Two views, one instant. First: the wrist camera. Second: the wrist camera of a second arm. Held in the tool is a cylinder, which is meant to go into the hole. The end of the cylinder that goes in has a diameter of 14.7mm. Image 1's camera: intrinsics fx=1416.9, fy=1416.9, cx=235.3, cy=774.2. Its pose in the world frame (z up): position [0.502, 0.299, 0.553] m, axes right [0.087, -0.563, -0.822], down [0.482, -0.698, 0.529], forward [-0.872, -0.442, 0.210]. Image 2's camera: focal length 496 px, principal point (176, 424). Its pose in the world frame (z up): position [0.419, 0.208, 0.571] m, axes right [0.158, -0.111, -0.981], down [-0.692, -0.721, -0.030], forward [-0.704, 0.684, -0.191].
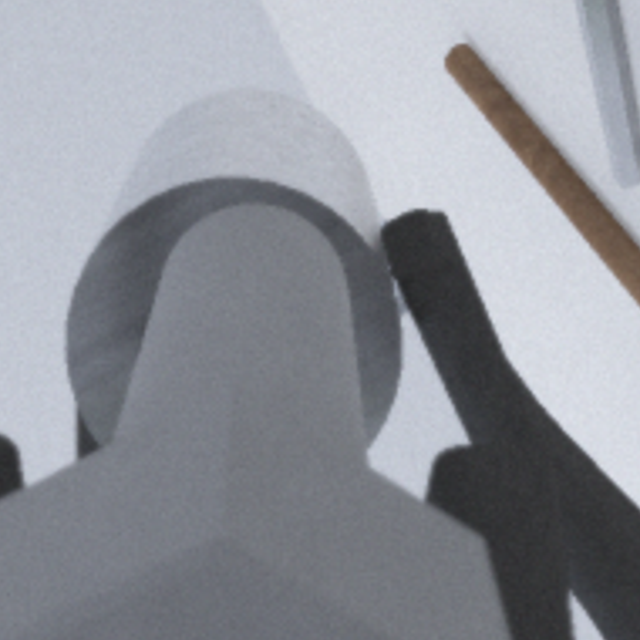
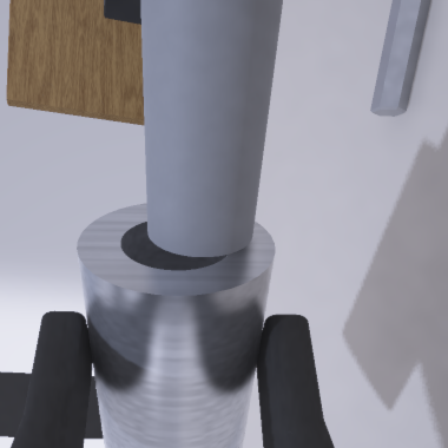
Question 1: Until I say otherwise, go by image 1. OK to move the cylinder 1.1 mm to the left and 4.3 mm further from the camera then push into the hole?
Yes. It's already straight, so go ahead.
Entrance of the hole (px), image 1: (233, 356)
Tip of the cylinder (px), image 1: (253, 303)
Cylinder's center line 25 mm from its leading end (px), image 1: (244, 414)
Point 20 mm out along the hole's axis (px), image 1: (223, 448)
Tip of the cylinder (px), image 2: (200, 231)
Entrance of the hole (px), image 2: (176, 242)
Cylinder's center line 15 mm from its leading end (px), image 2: (206, 108)
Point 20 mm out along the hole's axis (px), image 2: (178, 63)
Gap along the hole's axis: 0.2 mm
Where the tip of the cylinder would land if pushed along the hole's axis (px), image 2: (200, 232)
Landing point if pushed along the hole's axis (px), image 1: (253, 303)

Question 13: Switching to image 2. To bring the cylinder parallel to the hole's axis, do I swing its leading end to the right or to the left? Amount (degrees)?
0°
